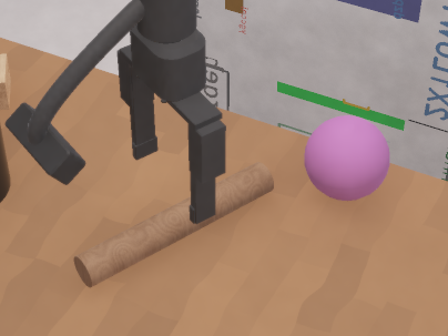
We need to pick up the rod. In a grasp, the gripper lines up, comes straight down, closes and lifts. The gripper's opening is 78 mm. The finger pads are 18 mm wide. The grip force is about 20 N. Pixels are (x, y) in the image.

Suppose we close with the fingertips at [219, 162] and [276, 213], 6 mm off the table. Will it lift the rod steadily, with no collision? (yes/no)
yes
